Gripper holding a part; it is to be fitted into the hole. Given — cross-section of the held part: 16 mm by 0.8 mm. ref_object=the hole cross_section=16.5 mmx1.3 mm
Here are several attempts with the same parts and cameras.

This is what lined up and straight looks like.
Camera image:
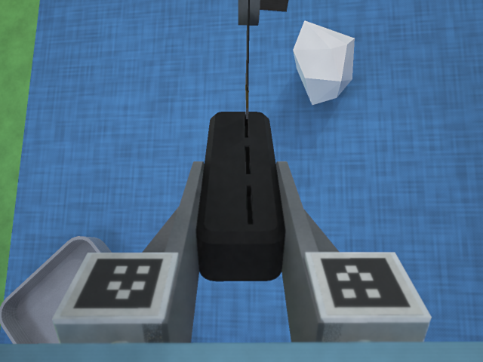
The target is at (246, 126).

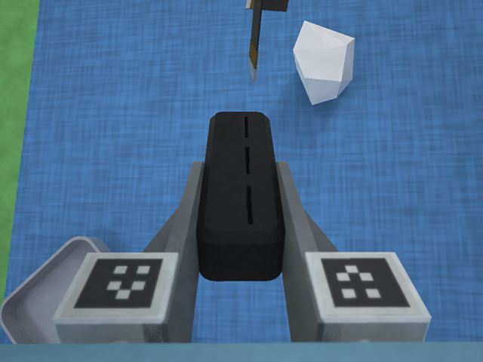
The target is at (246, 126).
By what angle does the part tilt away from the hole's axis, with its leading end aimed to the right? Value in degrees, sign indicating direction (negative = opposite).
-4
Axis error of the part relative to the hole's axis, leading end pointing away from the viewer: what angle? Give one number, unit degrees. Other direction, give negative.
-3
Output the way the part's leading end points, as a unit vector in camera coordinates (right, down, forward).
[-0.08, 0.84, 0.53]

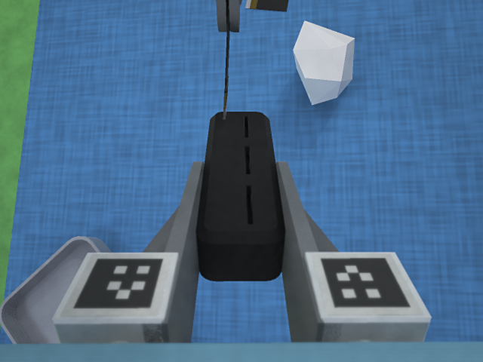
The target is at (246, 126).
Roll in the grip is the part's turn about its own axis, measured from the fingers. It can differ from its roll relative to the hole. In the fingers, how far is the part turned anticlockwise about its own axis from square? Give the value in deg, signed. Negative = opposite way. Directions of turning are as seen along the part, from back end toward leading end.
0
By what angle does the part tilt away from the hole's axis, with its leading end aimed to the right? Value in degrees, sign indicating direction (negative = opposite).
-3
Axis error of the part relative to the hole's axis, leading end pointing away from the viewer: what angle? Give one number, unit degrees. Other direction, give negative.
0
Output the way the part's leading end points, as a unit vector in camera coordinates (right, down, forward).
[-0.06, 0.81, 0.58]

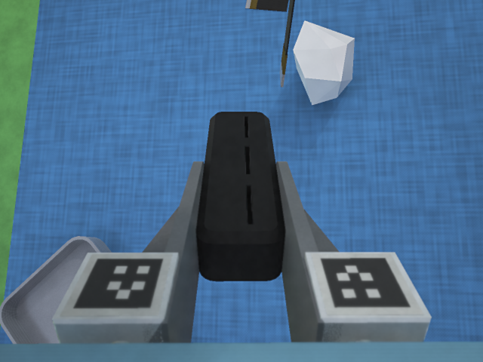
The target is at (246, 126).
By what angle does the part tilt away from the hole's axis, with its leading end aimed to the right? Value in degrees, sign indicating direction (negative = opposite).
-4
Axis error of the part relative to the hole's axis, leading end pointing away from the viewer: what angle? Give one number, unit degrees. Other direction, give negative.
-4
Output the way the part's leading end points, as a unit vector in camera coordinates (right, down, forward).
[-0.08, 0.84, 0.53]

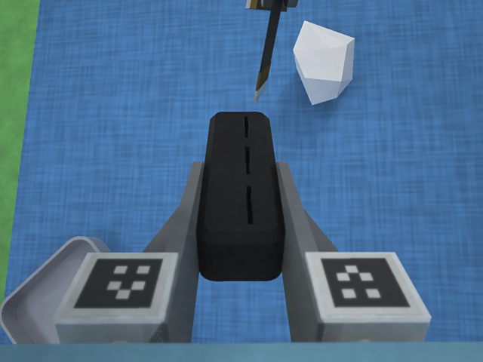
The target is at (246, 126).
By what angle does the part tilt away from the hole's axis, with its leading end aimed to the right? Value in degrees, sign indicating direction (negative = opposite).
-9
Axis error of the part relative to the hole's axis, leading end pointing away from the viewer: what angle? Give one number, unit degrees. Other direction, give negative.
-4
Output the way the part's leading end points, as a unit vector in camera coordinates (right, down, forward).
[-0.16, 0.84, 0.52]

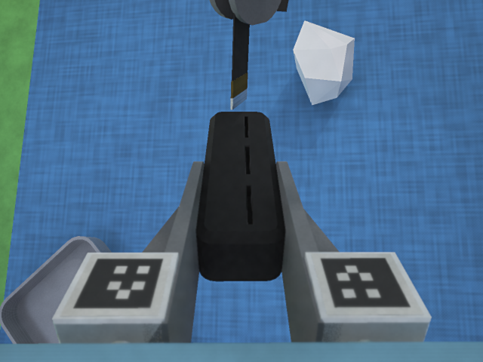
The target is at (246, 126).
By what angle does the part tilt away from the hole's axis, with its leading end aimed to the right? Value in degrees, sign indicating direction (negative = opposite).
-2
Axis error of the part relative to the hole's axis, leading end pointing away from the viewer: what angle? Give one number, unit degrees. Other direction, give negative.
-9
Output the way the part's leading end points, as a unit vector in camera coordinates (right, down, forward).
[-0.04, 0.89, 0.45]
